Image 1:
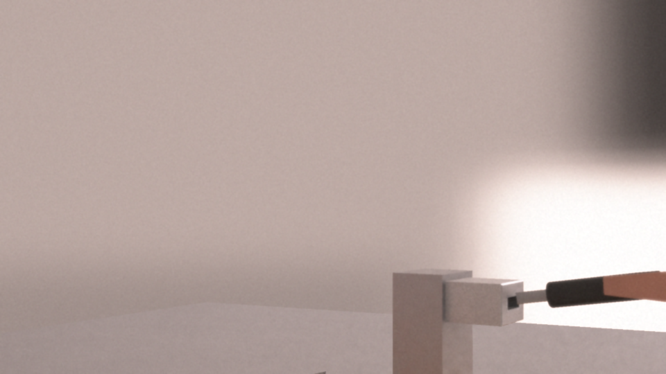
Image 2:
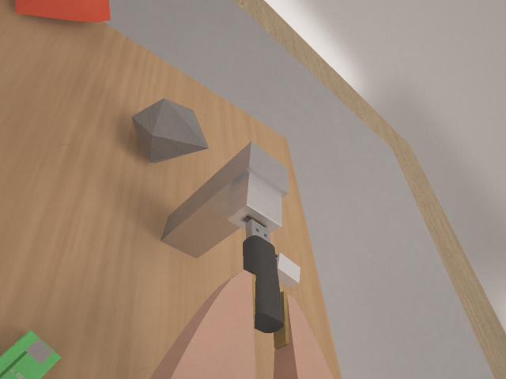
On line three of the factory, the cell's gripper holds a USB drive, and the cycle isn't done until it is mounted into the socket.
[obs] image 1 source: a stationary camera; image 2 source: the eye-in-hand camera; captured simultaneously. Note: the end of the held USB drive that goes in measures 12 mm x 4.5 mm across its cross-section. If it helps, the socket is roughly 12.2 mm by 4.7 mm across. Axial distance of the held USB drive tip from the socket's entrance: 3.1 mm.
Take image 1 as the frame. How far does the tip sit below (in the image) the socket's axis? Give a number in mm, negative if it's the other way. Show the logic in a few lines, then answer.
Tip at [521, 297], socket at [513, 302]
Gap along the axis ≈ 3.1 mm
Pushed straight in, it lands at [513, 297]
Its miss has a component of 5.3 px up in the image
Scale that way ≈ 2.66 px/mm
Offset = 5.3 / 2.66 = 2.0 mm
So: -2.0
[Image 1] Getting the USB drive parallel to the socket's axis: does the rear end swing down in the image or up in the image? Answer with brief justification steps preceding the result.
Tip at [521, 297]
20 mm back along its center line: [574, 292]
If it were straight, that would be at [574, 300]
The difference has a component of 8.2 px up in the image
At about 2.76 px/mm, that's 8.2 / 2.76 = 3.0 mm
Its rear end leans asin(3.0 / 20) = 9° that way, so its tip points down in the image
So: Down
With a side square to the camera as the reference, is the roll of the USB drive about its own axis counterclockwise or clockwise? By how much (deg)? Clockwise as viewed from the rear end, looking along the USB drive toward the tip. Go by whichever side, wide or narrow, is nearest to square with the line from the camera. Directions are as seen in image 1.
1 degree counterclockwise
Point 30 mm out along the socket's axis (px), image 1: [593, 307]
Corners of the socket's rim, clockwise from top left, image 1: [507, 297], [519, 294], [519, 307], [507, 310]
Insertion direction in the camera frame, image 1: [-0.84, 0.01, 0.54]
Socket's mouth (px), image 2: [254, 223]
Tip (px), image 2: [257, 226]
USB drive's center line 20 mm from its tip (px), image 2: [259, 259]
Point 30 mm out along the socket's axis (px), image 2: [250, 277]
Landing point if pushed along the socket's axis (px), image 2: [257, 221]
